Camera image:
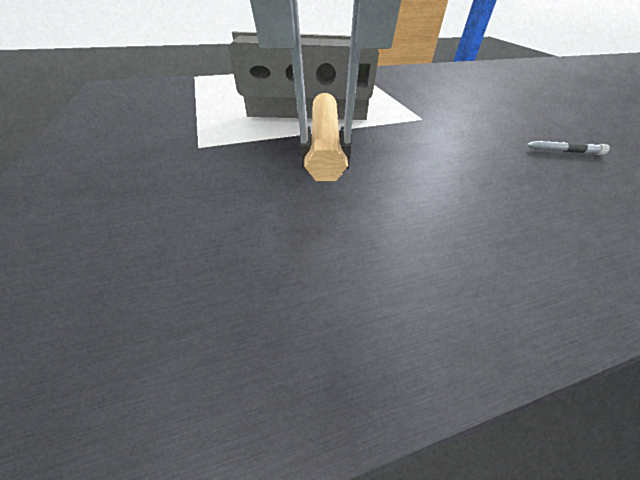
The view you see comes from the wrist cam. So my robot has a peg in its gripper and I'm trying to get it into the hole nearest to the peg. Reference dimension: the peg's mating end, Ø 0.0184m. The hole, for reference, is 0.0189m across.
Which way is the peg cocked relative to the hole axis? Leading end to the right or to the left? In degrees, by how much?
0 deg
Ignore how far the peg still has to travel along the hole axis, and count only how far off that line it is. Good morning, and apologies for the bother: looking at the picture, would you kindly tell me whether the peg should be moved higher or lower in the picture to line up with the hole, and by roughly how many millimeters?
Higher, by 2.9 mm
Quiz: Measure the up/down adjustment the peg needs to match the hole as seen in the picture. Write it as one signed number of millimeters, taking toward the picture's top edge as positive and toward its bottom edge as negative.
+2.9 mm
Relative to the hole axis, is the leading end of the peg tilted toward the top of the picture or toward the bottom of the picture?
Up
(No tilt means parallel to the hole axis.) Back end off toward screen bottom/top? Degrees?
Toward screen bottom, 5°
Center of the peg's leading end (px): [324, 105]
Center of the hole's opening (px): [326, 74]
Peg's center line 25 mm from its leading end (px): [325, 121]
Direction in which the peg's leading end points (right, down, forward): [-0.01, -0.78, 0.62]
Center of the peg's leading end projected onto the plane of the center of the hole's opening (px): [324, 78]
